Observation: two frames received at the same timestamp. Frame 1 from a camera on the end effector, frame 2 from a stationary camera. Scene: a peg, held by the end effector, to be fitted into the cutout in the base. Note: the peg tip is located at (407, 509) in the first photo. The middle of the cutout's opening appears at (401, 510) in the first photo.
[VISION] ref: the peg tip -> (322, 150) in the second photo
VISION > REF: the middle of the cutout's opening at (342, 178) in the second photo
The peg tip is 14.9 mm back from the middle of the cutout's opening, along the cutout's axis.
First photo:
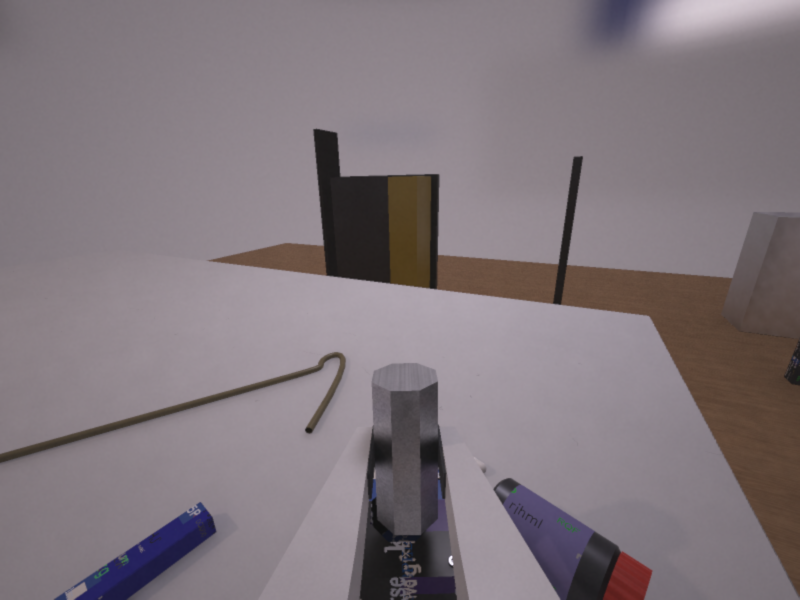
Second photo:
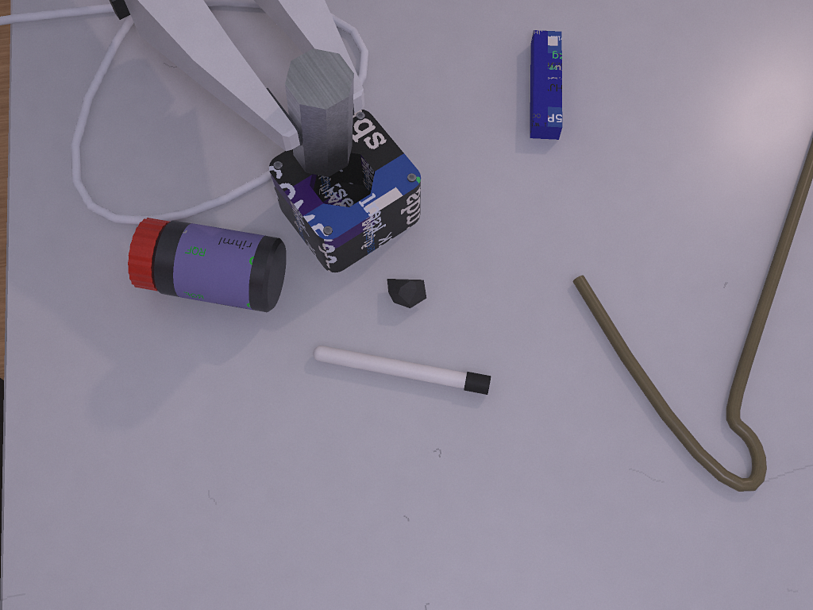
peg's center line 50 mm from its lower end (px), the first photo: (405, 411)
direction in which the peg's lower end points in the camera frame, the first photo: [0.02, 0.98, 0.21]
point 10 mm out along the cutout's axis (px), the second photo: (340, 168)
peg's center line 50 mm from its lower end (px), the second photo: (320, 98)
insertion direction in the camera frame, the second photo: [0.01, 0.38, 0.92]
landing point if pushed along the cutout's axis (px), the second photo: (325, 166)
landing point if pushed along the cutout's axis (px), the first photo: (407, 532)

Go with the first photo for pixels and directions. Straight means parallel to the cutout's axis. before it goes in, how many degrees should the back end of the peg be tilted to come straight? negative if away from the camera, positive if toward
+7°

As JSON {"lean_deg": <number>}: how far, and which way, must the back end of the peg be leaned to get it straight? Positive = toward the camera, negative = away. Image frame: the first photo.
{"lean_deg": 7}

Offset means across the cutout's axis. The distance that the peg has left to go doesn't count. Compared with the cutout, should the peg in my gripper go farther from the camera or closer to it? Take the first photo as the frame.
It should go farther from the camera.

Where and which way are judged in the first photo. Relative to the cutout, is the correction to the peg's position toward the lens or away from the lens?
Away from the lens

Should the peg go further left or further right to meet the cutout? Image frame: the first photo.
left
